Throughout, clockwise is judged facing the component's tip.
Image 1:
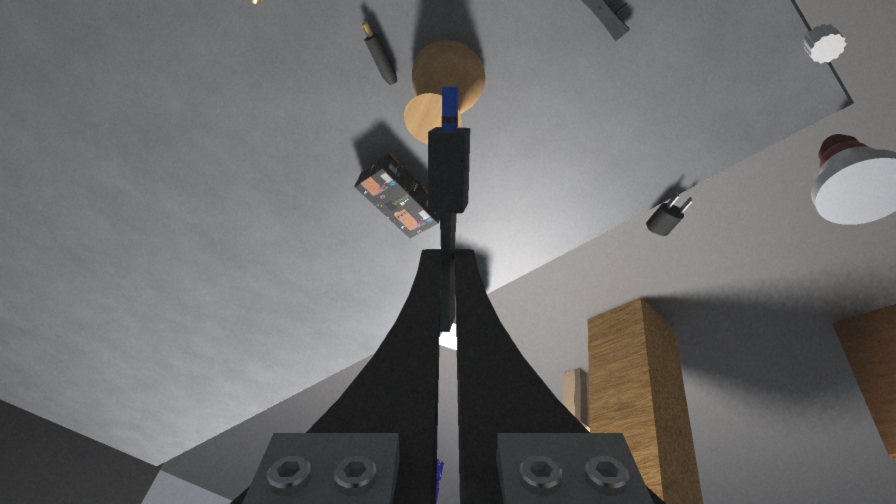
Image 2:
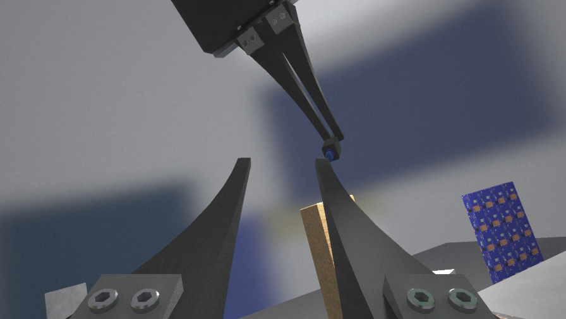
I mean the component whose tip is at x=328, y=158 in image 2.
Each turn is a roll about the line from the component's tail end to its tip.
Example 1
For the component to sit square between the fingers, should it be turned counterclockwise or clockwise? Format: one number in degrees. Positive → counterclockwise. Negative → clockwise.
10
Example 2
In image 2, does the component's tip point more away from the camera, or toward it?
toward
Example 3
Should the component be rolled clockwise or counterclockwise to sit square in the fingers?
counterclockwise
